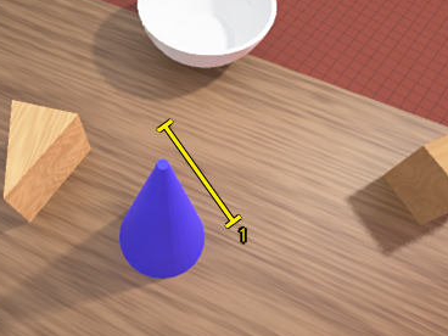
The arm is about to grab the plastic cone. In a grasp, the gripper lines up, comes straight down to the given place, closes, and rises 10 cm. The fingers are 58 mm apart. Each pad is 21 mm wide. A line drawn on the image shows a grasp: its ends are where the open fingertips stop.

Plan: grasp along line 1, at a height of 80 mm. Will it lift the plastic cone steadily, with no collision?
No.
